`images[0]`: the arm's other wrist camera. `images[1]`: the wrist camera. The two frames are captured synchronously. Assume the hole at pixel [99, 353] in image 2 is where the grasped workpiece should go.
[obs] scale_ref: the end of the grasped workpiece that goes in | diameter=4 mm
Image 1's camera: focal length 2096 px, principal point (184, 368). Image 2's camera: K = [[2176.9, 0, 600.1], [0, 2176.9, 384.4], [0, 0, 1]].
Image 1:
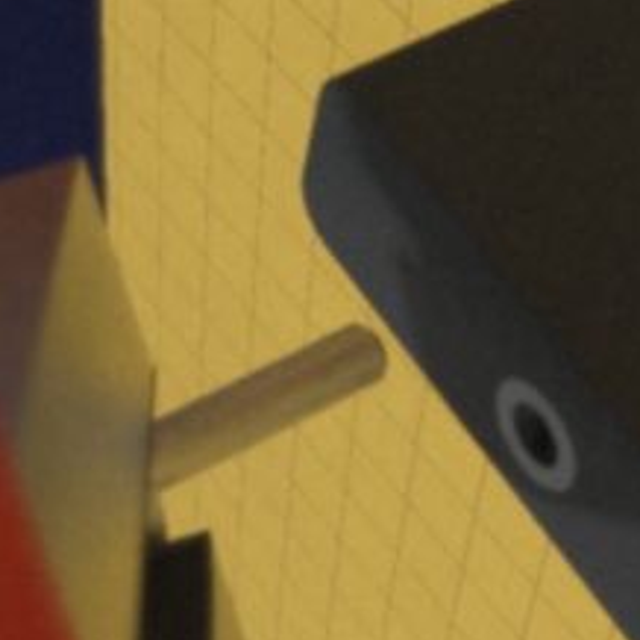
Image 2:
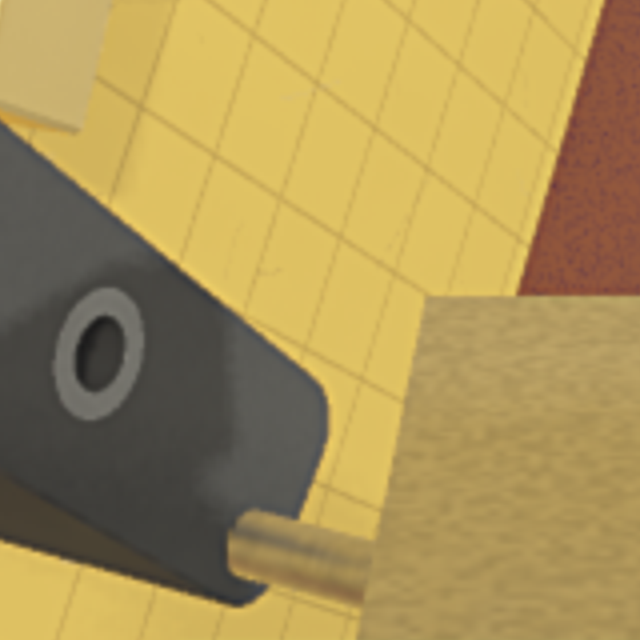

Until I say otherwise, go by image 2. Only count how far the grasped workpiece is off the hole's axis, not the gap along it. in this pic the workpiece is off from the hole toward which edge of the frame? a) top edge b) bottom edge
b
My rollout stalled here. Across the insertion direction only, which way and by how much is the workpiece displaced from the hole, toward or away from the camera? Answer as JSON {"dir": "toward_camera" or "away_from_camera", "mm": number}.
{"dir": "away_from_camera", "mm": 5.5}
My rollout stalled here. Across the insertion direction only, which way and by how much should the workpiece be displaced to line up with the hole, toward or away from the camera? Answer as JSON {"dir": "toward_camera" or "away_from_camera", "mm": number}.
{"dir": "toward_camera", "mm": 5.5}
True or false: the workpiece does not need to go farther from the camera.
True
